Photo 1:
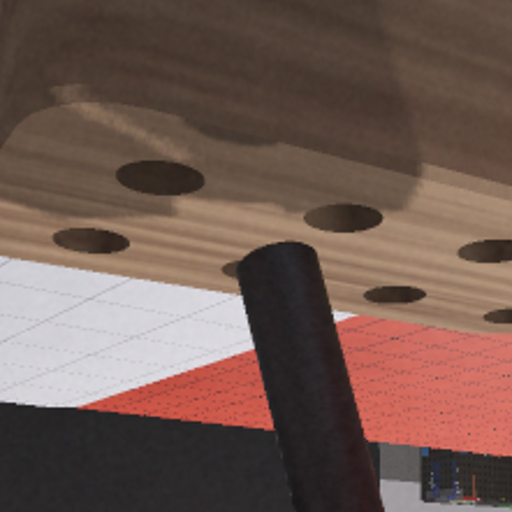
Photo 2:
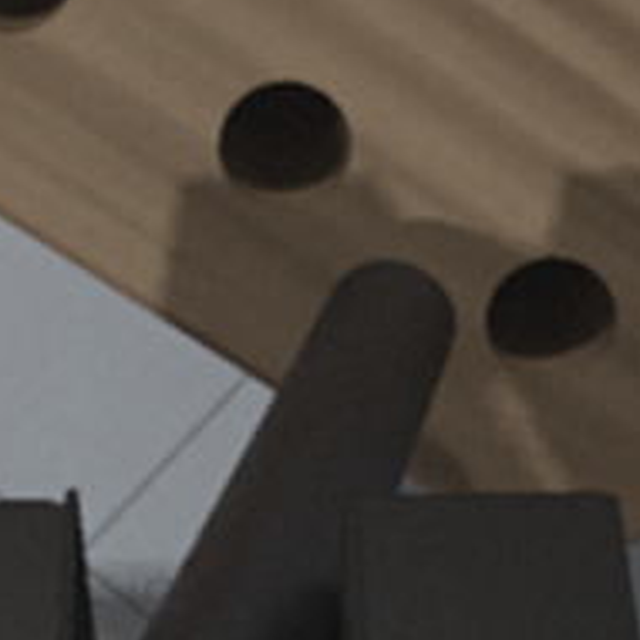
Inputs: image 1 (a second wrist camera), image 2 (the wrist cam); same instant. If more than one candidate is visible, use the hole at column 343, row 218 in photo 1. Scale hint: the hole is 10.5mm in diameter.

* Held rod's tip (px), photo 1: (275, 259)
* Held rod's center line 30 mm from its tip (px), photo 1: (335, 497)
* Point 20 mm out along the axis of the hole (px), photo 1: (345, 367)
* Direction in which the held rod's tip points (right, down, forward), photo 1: [-0.25, -0.94, 0.21]
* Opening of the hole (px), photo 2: (285, 146)
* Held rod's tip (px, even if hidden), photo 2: (391, 319)
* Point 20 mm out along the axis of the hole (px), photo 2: (292, 209)
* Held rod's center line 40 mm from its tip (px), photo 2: (275, 571)
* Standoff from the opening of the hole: 9.1 mm
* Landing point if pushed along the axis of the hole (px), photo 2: (383, 285)
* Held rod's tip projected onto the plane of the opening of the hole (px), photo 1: (275, 186)
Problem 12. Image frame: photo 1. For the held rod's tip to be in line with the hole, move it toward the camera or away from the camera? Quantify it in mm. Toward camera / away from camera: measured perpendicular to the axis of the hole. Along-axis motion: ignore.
Away, 10.7 mm
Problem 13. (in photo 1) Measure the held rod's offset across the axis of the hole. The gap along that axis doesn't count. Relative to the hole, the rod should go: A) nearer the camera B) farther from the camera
B
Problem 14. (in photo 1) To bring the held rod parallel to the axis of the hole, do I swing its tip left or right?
Right
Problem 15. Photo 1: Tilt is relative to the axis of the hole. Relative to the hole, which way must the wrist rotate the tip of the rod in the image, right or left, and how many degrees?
Right, 13.4 degrees
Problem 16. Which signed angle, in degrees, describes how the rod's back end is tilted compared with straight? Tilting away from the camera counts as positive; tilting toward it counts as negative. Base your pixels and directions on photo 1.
-6.0°
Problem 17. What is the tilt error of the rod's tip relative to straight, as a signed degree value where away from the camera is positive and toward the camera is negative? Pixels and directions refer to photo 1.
+6.0°
